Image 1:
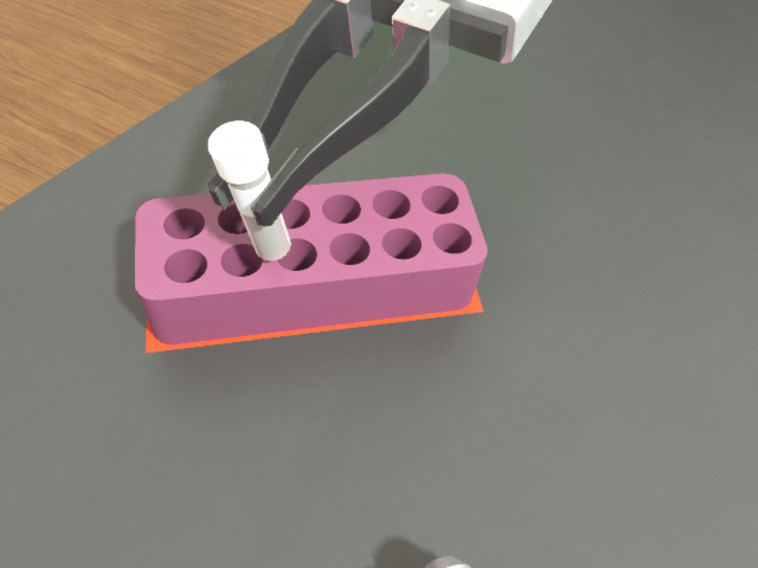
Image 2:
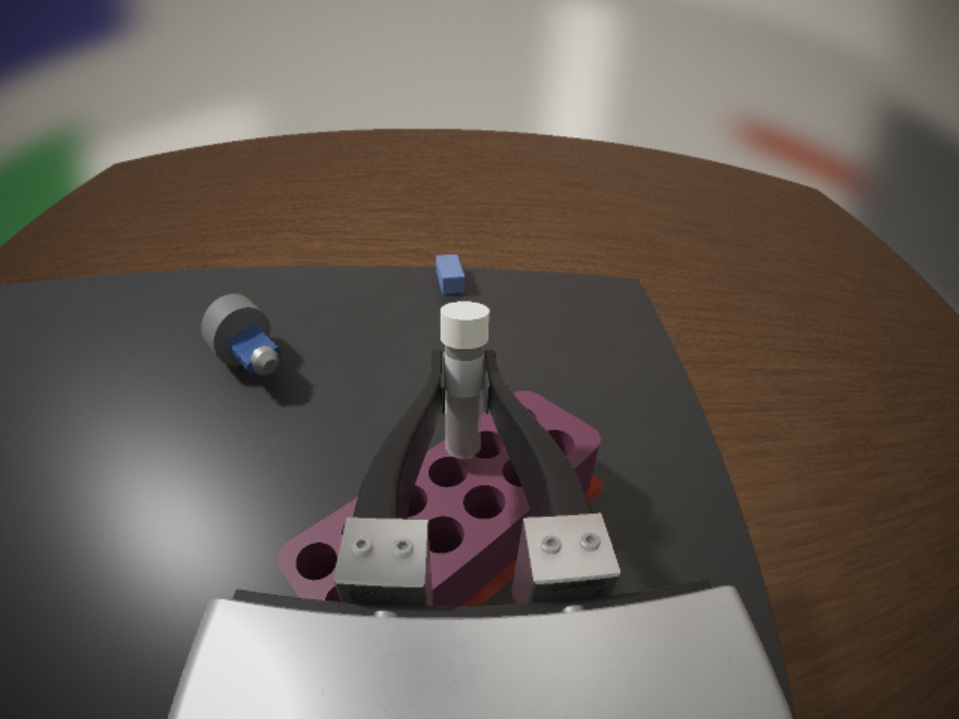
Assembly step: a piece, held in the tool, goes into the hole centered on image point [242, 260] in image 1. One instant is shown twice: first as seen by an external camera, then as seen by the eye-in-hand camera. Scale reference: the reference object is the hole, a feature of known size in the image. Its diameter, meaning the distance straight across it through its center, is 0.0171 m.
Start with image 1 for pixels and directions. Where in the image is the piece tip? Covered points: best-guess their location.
(273, 246)
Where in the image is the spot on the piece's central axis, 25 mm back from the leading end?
(260, 210)
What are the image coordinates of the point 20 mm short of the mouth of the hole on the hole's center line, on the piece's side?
(237, 228)
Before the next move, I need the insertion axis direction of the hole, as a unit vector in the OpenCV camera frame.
[-0.07, 0.57, 0.82]
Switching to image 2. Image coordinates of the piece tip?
(462, 449)
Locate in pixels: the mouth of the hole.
(485, 444)
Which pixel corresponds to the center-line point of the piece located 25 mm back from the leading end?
(463, 400)
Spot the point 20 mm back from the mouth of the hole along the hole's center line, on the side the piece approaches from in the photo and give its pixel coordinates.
(484, 412)
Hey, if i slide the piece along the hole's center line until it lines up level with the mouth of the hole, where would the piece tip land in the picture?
(463, 459)
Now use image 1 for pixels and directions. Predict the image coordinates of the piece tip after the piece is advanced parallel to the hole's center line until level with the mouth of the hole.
(274, 257)
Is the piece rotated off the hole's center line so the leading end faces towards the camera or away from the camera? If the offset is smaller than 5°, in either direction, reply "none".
none
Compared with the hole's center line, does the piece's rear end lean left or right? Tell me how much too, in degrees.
9° left
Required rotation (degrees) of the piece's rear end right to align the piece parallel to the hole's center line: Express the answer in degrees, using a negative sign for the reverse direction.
9
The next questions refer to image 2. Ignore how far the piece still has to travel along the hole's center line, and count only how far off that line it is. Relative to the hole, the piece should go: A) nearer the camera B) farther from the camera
B
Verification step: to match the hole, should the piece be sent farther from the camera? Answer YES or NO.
YES
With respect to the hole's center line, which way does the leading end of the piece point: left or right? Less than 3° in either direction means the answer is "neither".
left
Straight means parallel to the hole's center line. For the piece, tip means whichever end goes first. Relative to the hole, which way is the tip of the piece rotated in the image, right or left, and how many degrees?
Left, 4 degrees
